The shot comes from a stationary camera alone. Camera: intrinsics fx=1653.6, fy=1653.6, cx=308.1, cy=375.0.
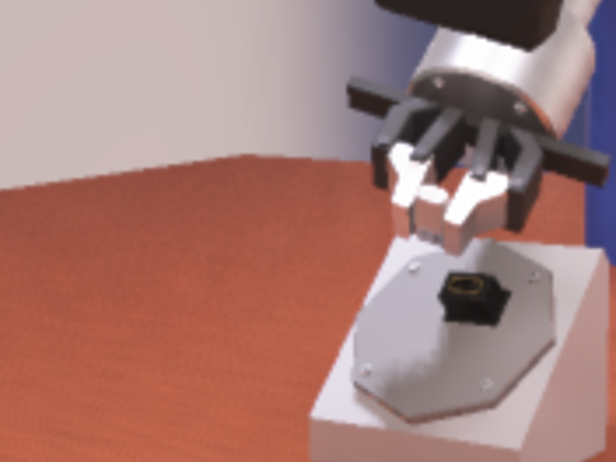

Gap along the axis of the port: 31.6 mm
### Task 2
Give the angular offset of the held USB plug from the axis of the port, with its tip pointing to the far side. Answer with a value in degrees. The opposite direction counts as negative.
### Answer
16
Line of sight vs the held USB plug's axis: 34°
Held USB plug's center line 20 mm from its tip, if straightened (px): (413, 207)
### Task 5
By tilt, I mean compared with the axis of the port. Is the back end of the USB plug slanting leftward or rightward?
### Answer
It slants rightward.
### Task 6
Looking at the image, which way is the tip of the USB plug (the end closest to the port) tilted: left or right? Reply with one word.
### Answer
left
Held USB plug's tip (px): (432, 239)
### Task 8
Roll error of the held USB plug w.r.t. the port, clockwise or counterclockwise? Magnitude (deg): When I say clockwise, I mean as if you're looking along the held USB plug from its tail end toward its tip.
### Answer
Can't tell exactly from this view: somewhere between 21° clockwise and 18° counterclockwise. I'd look again from closer, or from another side.
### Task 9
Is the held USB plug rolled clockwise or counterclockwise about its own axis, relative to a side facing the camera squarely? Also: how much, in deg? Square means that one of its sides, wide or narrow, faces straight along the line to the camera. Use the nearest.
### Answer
Unclear from this view: somewhere between 53° clockwise and 14° clockwise. A closer look or another angle would help.
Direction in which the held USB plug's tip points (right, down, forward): [0.07, 0.49, 0.87]
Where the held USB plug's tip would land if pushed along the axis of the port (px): (460, 288)
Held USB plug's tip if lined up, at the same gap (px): (437, 236)
